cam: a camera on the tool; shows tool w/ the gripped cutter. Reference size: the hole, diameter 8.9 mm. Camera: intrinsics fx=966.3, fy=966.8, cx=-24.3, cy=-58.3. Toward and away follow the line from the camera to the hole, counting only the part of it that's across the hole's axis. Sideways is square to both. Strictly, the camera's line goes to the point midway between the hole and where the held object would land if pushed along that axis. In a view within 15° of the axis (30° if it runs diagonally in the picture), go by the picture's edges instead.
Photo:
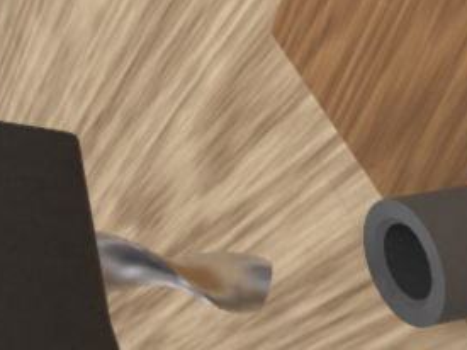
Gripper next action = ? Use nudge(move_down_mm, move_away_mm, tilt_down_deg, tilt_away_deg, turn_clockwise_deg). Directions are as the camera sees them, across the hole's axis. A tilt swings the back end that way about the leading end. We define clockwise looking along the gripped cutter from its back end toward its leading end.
nudge(0.2, -5.3, 17, 0, 0)
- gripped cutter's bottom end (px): (263, 286)
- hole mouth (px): (401, 262)
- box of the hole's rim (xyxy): [378, 224, 426, 301]
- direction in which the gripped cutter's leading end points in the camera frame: [0.98, 0.18, 0.10]
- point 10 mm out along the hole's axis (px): (327, 276)
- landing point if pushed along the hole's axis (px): (376, 264)
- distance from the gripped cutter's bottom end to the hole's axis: 5.4 mm
